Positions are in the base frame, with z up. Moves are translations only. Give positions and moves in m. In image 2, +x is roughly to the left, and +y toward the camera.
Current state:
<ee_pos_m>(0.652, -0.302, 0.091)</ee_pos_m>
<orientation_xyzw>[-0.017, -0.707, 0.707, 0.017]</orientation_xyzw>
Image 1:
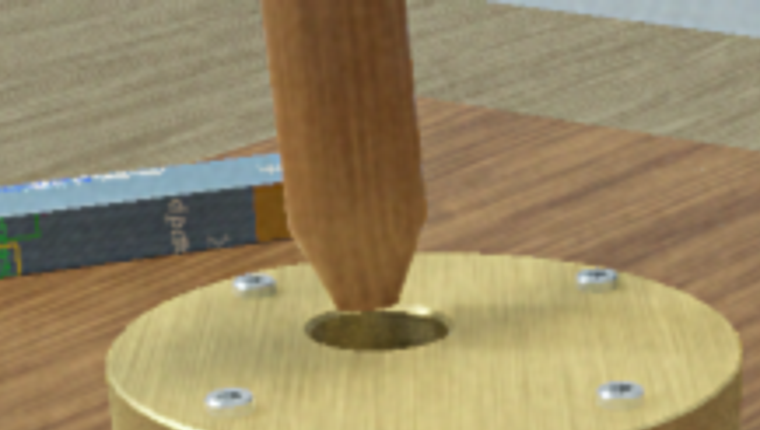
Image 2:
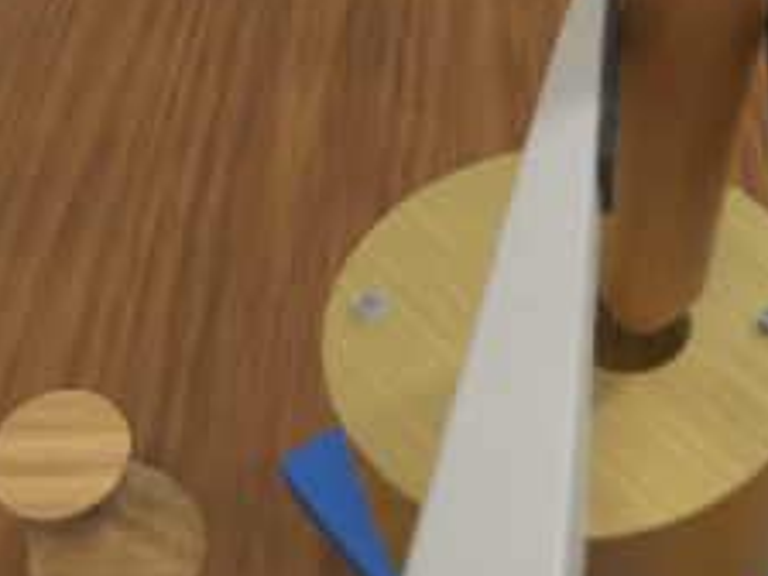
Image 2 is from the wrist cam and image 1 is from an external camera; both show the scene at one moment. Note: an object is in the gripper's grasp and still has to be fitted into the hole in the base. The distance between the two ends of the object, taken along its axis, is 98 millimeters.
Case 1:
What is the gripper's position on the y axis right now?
-0.302 m
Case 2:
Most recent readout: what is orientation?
[-0.017, -0.707, 0.707, 0.017]
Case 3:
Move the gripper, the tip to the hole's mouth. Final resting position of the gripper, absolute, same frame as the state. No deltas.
(0.654, -0.302, 0.088)
